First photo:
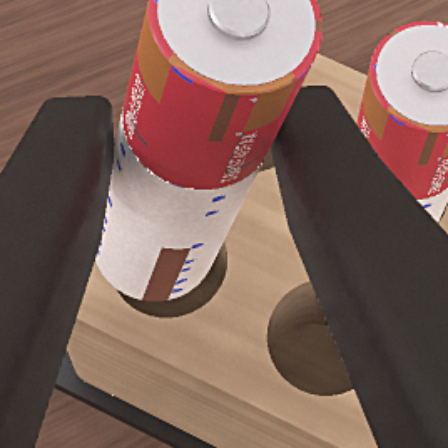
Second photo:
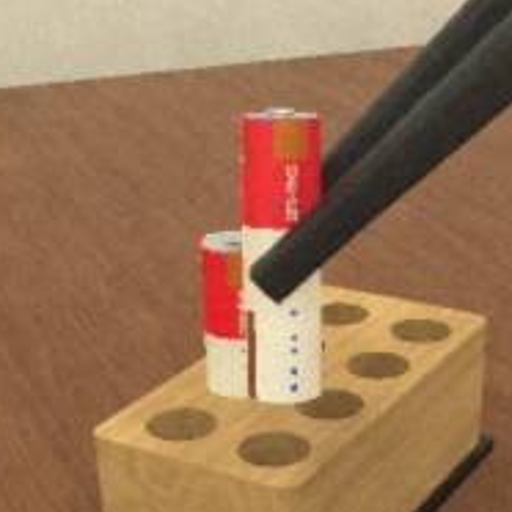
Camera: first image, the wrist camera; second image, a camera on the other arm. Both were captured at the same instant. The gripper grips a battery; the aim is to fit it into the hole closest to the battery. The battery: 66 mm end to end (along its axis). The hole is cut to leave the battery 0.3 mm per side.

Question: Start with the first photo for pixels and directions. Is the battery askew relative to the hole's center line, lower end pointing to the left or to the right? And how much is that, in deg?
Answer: 10 degrees left

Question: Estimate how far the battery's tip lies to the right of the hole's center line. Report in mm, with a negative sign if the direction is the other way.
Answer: -1.9

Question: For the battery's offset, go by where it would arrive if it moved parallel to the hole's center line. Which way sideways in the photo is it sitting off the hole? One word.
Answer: left

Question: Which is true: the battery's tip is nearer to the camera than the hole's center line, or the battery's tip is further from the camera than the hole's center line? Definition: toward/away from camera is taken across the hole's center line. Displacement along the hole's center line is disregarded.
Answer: nearer

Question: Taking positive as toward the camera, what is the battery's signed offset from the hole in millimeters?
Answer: +2.8 mm

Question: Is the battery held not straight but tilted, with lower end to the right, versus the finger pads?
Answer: no

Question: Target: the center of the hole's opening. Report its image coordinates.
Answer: x=169, y=261

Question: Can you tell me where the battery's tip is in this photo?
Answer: x=154, y=242

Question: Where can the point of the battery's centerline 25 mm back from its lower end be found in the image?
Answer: x=179, y=174

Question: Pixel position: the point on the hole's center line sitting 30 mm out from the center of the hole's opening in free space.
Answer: x=162, y=185

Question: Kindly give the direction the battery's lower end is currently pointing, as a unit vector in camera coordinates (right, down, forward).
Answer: [-0.30, 0.51, 0.81]

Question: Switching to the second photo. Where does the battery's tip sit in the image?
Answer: x=284, y=393

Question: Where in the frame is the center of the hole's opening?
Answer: x=274, y=448

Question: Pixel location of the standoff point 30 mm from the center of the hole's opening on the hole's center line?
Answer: x=270, y=338

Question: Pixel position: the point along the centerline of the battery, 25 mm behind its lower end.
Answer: x=282, y=291

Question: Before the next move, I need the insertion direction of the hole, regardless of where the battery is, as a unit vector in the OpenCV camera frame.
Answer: [0.02, 0.87, 0.50]

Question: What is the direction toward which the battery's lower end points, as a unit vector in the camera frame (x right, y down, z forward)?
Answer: [0.00, 0.94, 0.34]

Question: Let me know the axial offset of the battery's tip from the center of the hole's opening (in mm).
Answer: 16.1

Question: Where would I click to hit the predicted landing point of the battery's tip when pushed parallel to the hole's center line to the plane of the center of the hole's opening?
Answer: x=285, y=451

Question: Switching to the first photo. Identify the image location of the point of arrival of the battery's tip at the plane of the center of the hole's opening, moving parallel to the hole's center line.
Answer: x=159, y=279
